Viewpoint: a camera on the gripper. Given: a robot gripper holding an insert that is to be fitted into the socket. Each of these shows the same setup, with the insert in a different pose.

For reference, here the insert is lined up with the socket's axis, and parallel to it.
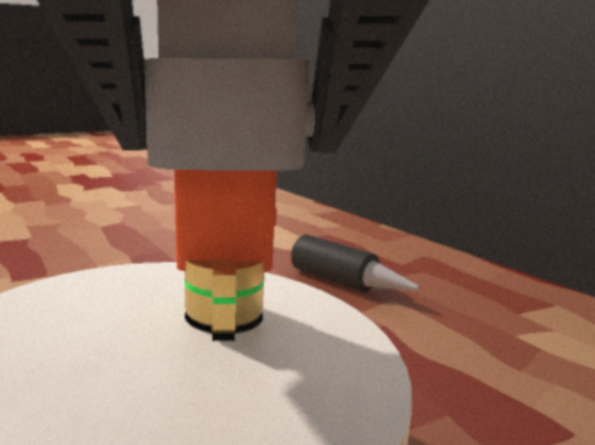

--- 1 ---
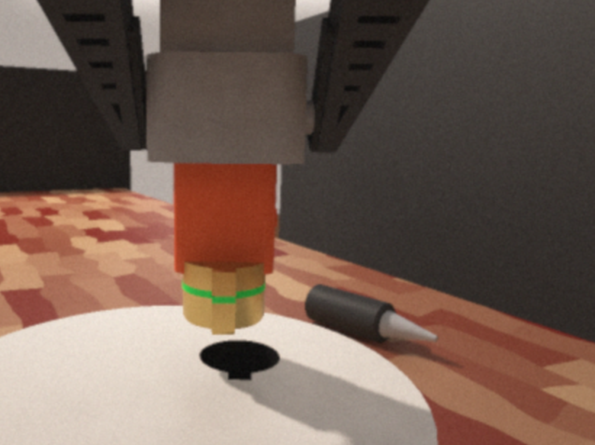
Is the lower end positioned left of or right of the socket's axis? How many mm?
Left, 4.1 mm
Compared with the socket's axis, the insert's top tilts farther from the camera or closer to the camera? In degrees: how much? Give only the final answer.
0°
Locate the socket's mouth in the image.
(239, 355)
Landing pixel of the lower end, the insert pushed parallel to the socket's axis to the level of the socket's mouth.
(222, 357)
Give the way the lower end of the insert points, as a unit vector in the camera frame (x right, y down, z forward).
[-0.01, 0.99, 0.17]

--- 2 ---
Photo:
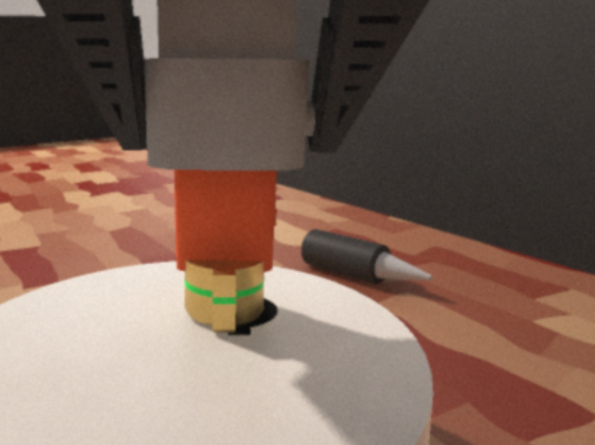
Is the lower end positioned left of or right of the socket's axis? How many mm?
Left, 3.6 mm
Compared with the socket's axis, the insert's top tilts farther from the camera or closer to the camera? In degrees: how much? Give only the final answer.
0°
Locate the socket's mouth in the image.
(238, 310)
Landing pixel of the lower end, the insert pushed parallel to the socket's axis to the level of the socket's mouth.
(224, 310)
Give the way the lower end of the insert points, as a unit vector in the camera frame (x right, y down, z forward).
[-0.01, 0.96, 0.28]

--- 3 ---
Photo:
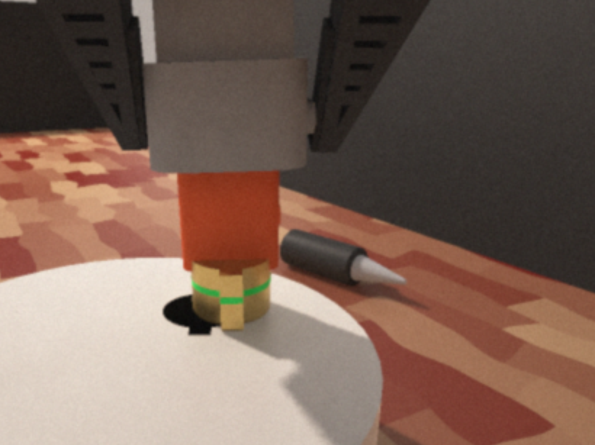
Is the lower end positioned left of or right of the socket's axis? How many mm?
Right, 7.6 mm
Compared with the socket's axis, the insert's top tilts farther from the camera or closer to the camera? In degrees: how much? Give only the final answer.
Closer, 1°
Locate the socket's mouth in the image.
(202, 309)
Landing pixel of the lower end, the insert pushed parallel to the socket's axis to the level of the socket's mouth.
(231, 308)
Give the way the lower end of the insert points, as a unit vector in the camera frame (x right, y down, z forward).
[0.03, 0.95, 0.31]

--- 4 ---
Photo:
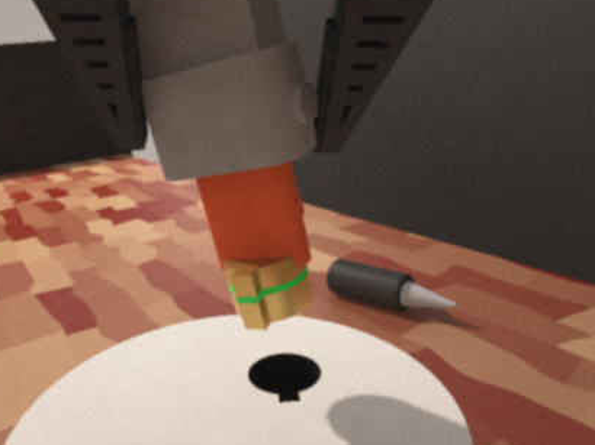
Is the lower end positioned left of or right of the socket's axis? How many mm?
Left, 1.0 mm
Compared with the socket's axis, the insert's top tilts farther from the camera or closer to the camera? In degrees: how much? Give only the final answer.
Closer, 1°
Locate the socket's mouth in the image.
(284, 372)
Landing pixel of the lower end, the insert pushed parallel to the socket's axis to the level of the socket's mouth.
(281, 383)
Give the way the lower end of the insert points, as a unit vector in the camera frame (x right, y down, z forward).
[0.25, 0.93, 0.28]

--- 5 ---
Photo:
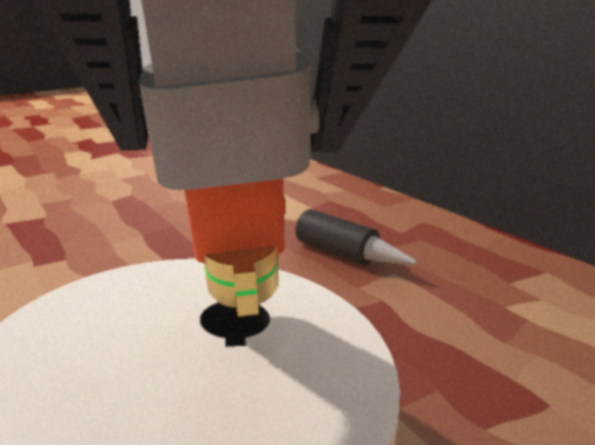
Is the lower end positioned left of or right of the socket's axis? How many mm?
Right, 2.5 mm
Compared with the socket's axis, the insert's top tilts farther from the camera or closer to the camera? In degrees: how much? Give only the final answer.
Closer, 10°
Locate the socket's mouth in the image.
(234, 318)
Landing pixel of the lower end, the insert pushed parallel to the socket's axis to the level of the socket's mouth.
(243, 317)
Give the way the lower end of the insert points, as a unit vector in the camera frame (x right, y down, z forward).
[0.09, 0.83, 0.55]

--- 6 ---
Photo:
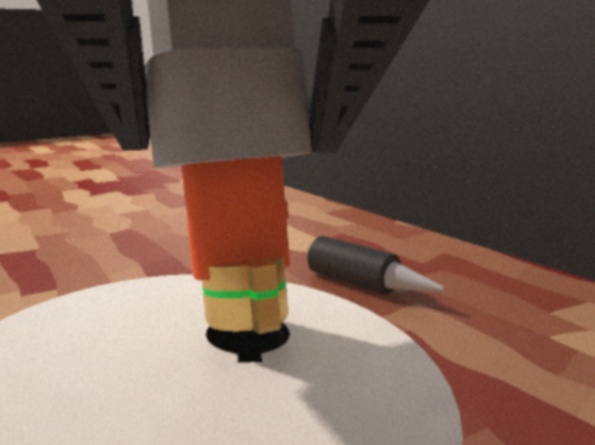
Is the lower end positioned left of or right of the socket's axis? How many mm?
0.0 mm
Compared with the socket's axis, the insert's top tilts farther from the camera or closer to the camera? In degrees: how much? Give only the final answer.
Farther, 11°
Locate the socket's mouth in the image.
(247, 332)
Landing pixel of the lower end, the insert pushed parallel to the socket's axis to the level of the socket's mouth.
(247, 332)
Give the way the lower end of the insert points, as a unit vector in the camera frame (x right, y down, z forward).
[0.10, 0.99, 0.08]

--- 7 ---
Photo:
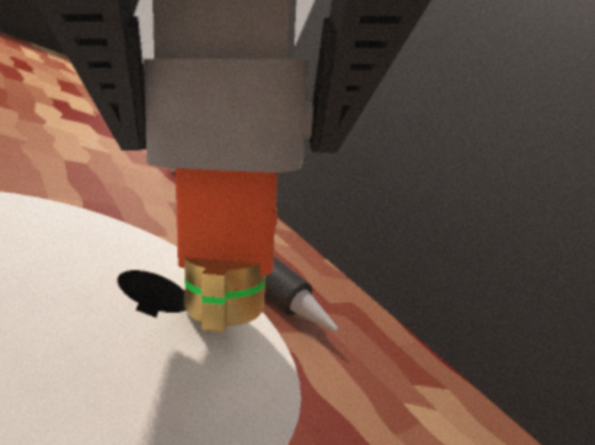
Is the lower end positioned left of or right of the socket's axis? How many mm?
Right, 18.1 mm
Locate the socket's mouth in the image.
(154, 290)
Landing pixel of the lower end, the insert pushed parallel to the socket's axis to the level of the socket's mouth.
(218, 320)
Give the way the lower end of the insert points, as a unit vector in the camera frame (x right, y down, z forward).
[-0.01, 0.96, 0.28]
